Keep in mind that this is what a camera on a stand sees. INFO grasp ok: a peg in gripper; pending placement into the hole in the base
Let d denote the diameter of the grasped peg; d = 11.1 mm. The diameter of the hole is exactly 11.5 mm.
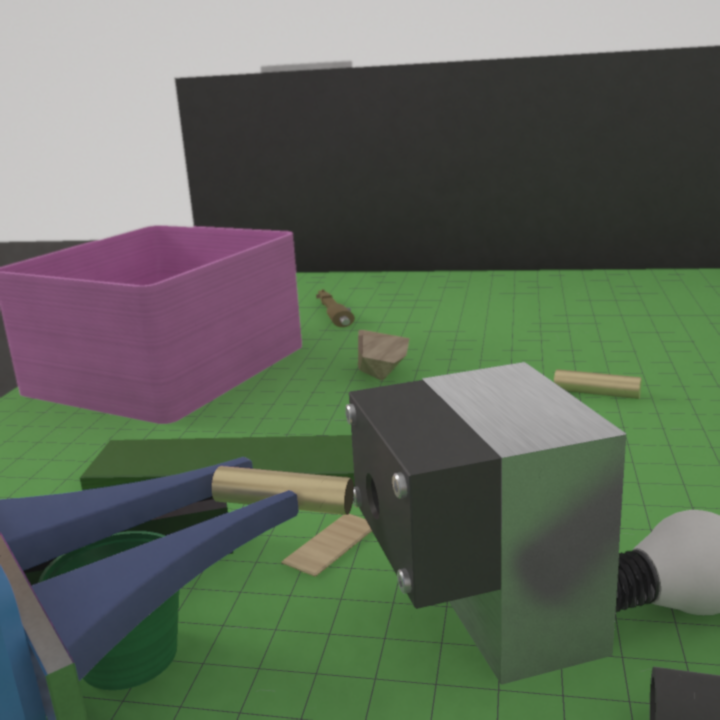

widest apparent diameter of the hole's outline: 38 px
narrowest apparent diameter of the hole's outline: 8 px
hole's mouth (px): (372, 496)
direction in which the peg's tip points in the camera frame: [0.96, 0.05, -0.26]
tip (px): (349, 496)

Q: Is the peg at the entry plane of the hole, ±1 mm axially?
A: no
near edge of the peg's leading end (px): (344, 494)
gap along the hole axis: 7 mm

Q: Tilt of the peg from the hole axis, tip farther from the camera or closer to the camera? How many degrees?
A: 27° closer

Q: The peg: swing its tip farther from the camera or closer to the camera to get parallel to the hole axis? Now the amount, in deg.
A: 27° farther
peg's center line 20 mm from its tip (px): (286, 490)
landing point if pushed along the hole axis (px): (370, 492)
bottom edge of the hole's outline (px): (376, 515)

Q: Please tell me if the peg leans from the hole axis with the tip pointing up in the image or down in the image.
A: down

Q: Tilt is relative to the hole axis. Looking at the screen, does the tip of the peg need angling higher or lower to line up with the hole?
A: Higher
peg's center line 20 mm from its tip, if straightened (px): (284, 509)
